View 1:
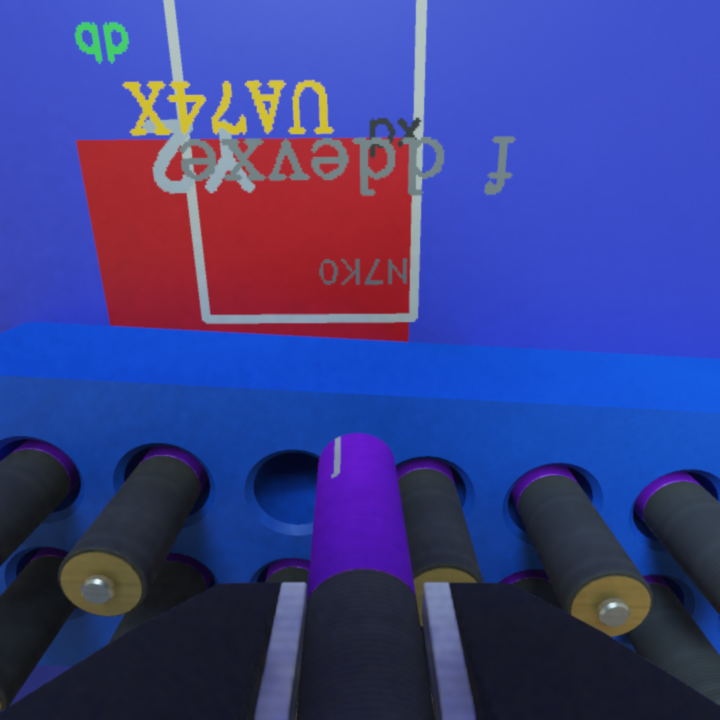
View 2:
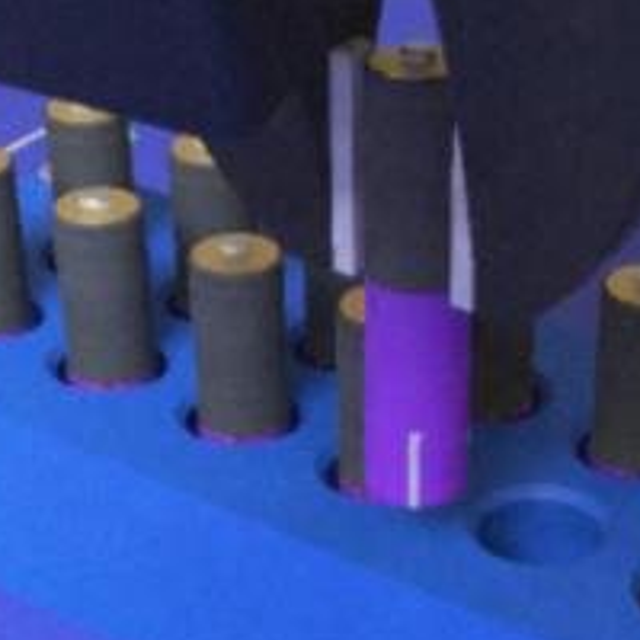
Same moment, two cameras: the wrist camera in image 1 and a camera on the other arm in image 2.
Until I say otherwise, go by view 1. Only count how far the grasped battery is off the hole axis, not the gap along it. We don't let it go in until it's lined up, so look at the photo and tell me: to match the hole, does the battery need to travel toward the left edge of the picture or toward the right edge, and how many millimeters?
Toward the left edge, 8.3 mm
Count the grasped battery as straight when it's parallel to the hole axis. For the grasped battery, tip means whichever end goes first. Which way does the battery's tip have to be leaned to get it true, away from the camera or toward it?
Away
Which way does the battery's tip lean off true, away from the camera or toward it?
Toward
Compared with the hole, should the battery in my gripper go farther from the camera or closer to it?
It should go farther from the camera.
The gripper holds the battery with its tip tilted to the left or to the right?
The tip is tilted to the left.
